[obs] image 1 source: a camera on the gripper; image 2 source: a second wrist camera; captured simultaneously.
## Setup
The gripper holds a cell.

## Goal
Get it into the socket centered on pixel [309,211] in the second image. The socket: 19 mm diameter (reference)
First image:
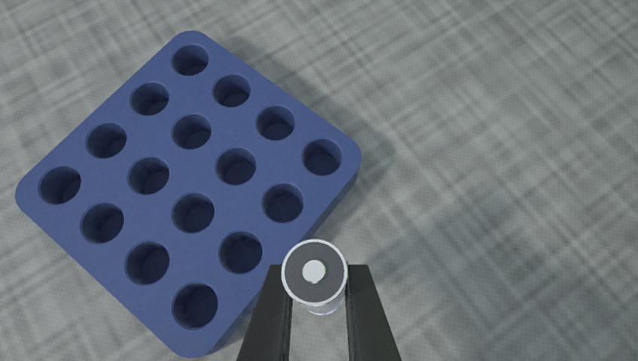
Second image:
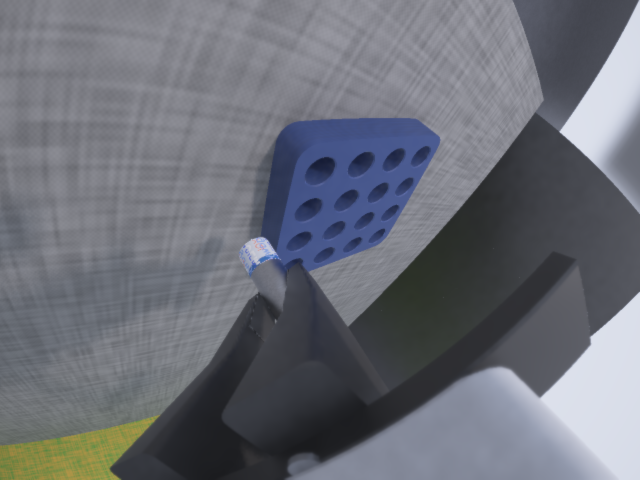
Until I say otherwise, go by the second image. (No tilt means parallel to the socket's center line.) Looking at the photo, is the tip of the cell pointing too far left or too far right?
It's pointing too far left.
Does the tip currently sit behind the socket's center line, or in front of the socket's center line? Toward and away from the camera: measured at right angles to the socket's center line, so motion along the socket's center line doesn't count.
In front
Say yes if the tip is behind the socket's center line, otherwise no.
No
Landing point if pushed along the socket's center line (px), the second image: [247, 237]
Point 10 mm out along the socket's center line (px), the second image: [317, 222]
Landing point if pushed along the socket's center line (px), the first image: [321, 293]
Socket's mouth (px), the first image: [241, 251]
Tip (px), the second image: [253, 249]
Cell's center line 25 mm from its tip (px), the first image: [319, 286]
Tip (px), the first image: [321, 292]
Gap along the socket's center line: 9.2 mm
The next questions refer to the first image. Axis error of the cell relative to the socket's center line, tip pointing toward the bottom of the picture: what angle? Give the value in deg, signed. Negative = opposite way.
0
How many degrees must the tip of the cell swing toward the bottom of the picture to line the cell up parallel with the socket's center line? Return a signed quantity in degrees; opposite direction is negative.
0
